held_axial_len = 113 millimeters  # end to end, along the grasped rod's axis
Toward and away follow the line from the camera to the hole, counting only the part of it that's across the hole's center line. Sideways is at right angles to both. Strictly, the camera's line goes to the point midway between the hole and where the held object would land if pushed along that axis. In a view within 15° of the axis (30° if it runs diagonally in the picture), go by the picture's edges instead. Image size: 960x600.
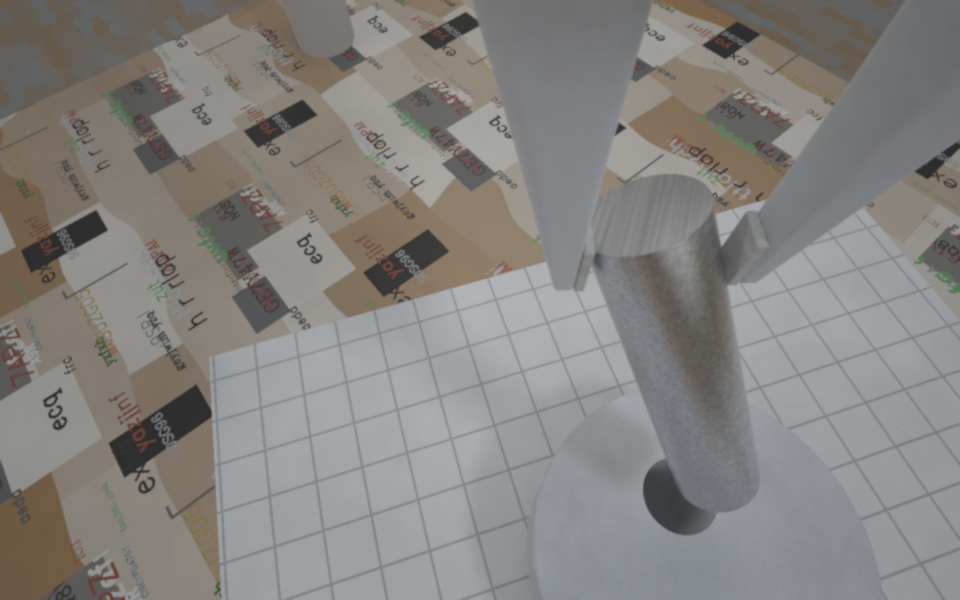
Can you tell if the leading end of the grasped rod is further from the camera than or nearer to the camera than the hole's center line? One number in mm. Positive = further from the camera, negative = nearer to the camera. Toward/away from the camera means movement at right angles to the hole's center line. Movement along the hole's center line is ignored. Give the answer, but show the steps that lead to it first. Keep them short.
Tip at [715, 473], hole at [680, 495]
Gap along the axis ≈ 38.3 mm
Pushed straight in, it lands at [679, 488]
Its miss has a component of 2.6 px further from the camera
Scale that way ≈ 2.35 px/mm
Offset = 2.6 / 2.35 = 1.1 mm
=> 1.1

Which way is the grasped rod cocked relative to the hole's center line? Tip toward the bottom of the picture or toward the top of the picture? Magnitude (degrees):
26 deg down

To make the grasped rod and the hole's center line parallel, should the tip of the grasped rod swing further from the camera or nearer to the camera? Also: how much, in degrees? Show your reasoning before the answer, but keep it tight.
Tip at [715, 473]
50 mm back along its center line: [691, 388]
If it were straight, that would be at [789, 441]
The difference has a component of 43.8 px nearer to the camera
At about 3.49 px/mm, that's 43.8 / 3.49 = 12.6 mm
Its back end leans asin(12.6 / 50) = 15° that way, so its tip points further from the camera
=> 15 deg nearer

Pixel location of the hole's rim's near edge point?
[647, 508]

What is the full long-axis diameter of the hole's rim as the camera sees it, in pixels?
83

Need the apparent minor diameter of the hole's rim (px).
69

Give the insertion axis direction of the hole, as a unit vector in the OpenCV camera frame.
[0.03, 0.47, 0.88]

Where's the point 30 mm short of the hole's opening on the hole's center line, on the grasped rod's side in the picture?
[707, 484]
